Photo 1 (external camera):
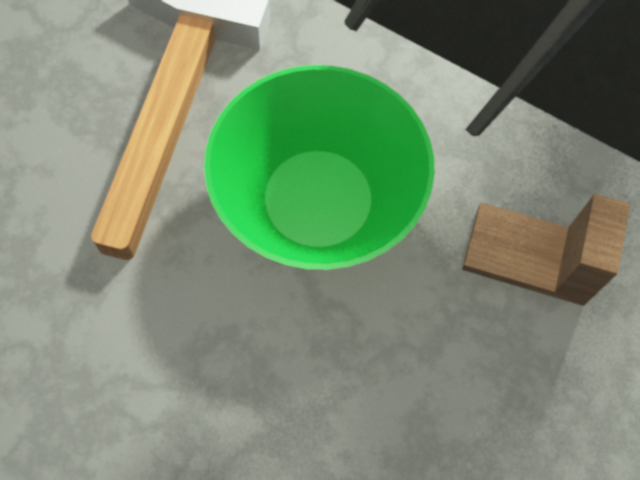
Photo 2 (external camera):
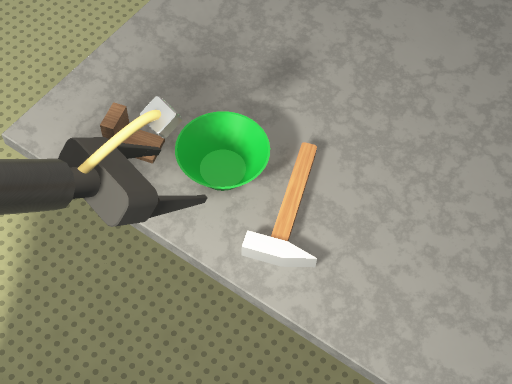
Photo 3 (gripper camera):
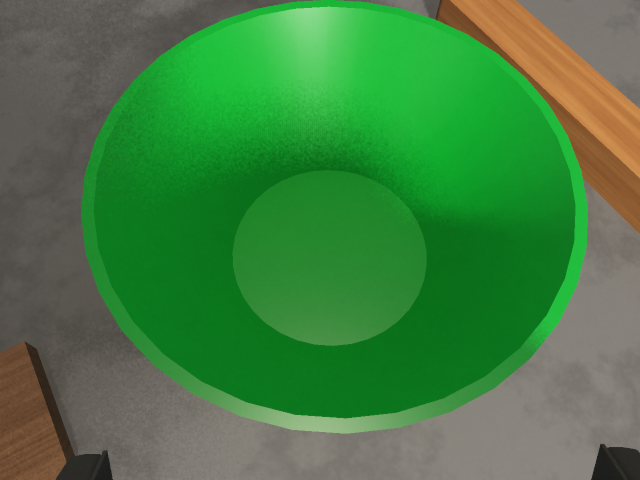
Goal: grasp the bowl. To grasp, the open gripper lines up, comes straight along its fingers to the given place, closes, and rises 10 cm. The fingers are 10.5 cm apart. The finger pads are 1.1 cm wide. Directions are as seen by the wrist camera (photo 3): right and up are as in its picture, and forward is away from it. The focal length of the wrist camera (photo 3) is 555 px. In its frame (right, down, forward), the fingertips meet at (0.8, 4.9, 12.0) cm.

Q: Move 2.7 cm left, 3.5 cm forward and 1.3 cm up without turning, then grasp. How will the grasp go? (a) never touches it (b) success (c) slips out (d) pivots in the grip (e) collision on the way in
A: e
